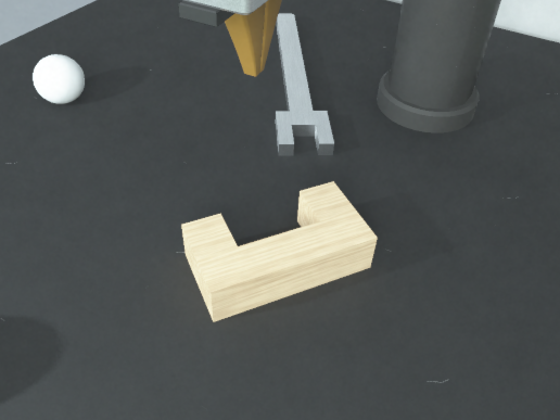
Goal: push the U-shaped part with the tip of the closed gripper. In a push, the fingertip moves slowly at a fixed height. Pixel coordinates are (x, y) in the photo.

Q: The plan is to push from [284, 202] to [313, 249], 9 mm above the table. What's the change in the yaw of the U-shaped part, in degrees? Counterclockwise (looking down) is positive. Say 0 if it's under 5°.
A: -17
